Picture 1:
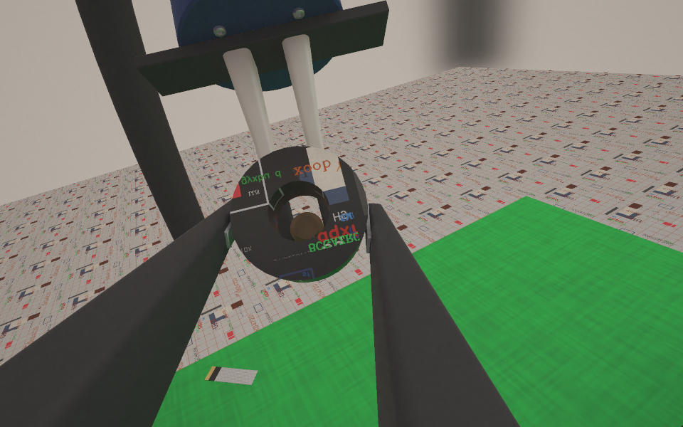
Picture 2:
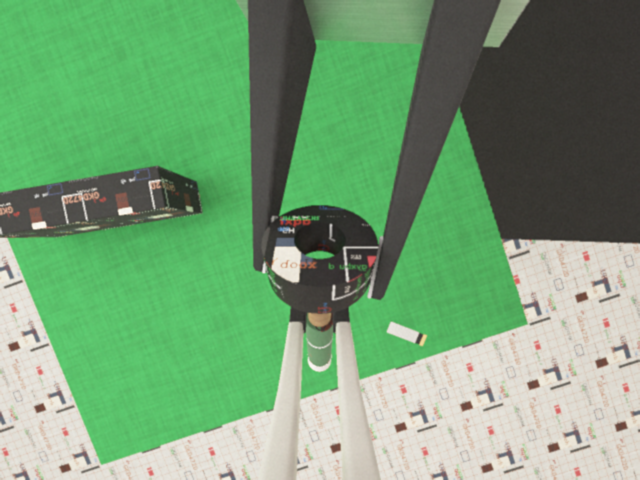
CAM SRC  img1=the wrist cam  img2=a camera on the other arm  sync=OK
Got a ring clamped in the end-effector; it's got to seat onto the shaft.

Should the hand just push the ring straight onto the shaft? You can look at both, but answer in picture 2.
Yes. It's lined up and straight, so slide it straight on.
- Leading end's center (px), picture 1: [304, 221]
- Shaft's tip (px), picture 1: [306, 227]
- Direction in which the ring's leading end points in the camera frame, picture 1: [0.02, 0.22, 0.98]
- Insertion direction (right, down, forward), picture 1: [0.02, 0.22, 0.98]
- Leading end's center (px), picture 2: [319, 268]
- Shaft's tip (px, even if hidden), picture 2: [319, 266]
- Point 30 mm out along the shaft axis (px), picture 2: [319, 208]
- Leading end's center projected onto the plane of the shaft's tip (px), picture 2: [319, 269]
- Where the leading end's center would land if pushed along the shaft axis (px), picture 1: [304, 222]
